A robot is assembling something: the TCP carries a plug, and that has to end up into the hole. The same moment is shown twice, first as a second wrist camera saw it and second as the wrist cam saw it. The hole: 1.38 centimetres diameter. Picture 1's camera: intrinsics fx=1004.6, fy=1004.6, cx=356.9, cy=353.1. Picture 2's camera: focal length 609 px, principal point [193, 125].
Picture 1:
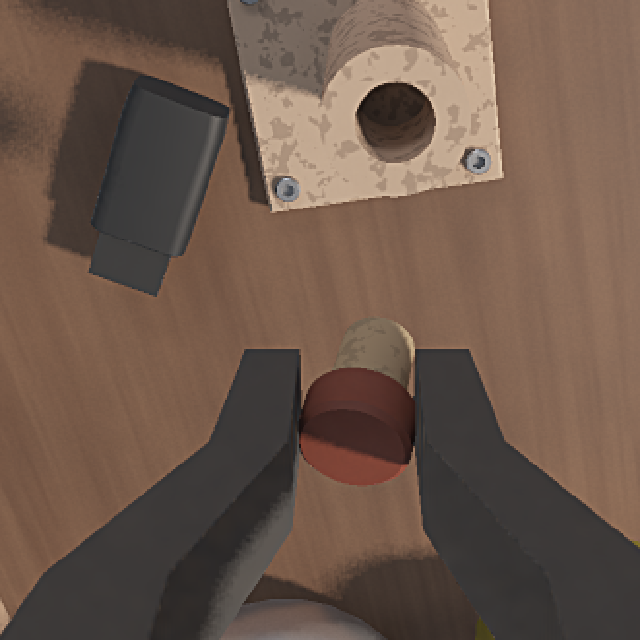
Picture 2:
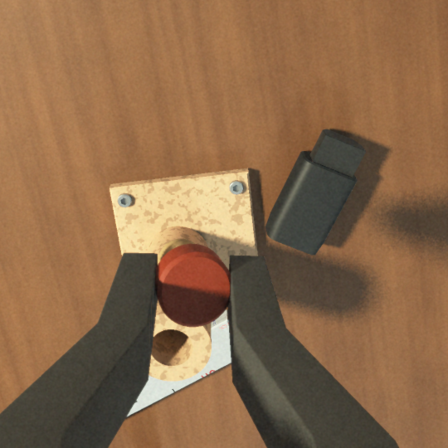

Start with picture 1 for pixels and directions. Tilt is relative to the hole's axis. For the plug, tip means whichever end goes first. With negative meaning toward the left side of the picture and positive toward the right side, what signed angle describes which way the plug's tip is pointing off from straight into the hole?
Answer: +11.4°
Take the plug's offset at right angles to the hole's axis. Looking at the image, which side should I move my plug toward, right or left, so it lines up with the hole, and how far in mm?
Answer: Right, 5.5 mm
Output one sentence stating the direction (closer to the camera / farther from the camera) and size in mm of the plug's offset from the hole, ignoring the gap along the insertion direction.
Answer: The plug is 36.6 mm farther from the camera.
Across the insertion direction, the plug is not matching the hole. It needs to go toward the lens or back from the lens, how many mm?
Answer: Toward the lens, 36.6 mm.
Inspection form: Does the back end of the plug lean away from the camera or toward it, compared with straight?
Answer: The back end leans 12.4° away from the camera.
